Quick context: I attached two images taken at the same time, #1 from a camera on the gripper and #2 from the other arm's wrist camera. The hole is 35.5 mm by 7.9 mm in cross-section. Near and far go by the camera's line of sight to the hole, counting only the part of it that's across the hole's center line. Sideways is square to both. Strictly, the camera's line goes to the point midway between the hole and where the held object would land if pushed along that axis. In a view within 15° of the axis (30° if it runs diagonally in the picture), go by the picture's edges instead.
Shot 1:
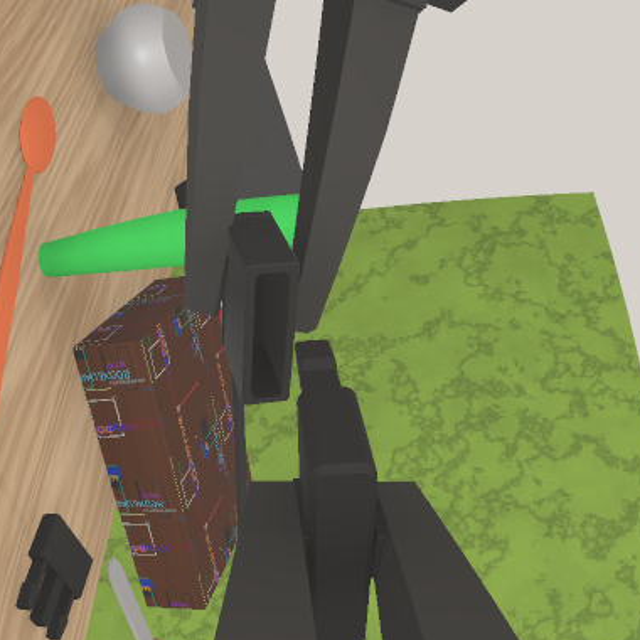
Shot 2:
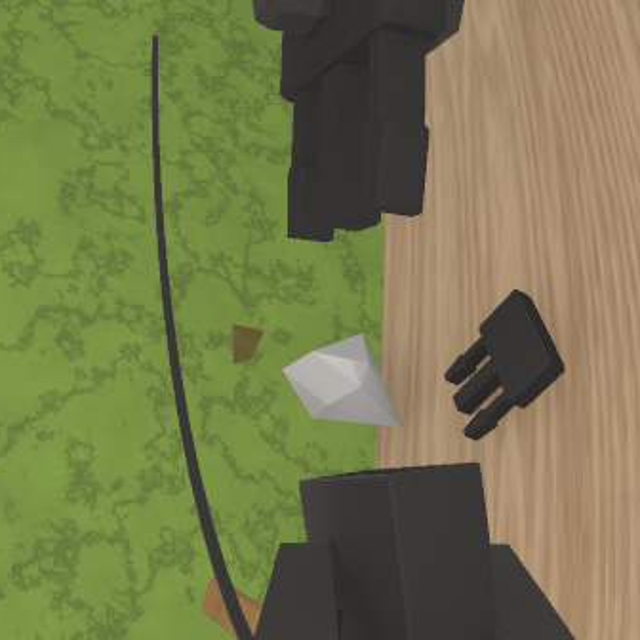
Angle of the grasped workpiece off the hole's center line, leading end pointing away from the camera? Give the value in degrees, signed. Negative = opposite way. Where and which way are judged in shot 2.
5
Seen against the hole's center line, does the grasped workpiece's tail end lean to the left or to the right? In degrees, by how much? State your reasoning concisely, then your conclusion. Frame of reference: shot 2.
Leading end at (347, 226)
30 mm back along its center line: (354, 20)
If it were straight, that would be at (305, 31)
The difference has a component of 49.9 px to the right
At about 7.16 px/mm, that's 49.9 / 7.16 = 7.0 mm
Its tail end leans asin(7.0 / 30) = 13° that way, so its leading end points to the left
=> right, 13°
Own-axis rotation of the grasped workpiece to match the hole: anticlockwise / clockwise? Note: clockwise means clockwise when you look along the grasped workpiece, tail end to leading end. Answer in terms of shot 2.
clockwise
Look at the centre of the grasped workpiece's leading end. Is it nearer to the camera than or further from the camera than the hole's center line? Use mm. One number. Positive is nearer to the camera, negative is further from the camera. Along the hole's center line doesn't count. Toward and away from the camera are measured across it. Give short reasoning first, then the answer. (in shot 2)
Shot 2: leading end at (347, 226), hole at (376, 472)
Shot 1: leading end at (314, 411), hole at (269, 339)
Let g be the gap along the axis, d the offset away from shot 2's camera, and s the offset to the right in shot 2
s ≈ 1.7 mm
In shot 2 it looks 32.5 mm out along the axis: 1.0 g + 0.03 d = 32.5
In shot 1 it looks 2.8 mm across the axis (right is positive): -0.66 d - 0.75 s = 2.8
Solving: g = 32.7 mm, d = -6.2 mm
=> 6.2
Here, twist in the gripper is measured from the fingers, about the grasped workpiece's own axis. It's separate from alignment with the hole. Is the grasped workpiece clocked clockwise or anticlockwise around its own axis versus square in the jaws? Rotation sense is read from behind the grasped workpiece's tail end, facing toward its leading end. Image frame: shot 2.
anticlockwise
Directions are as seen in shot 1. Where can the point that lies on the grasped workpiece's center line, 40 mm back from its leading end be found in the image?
(338, 555)
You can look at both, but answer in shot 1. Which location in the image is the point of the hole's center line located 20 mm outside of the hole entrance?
(292, 394)
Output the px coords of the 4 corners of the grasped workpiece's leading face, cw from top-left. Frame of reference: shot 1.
(294, 341), (329, 339), (330, 473), (299, 475)
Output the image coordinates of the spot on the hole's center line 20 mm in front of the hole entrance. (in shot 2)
(353, 327)
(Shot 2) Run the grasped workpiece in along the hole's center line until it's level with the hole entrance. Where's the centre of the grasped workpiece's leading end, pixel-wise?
(388, 471)
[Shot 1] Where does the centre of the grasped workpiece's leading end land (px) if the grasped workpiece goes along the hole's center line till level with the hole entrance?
(273, 316)
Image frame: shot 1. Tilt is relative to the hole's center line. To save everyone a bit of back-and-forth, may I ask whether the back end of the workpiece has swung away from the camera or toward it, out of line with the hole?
Toward
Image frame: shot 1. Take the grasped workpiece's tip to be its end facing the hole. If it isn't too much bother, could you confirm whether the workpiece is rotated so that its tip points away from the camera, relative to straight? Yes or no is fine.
Yes
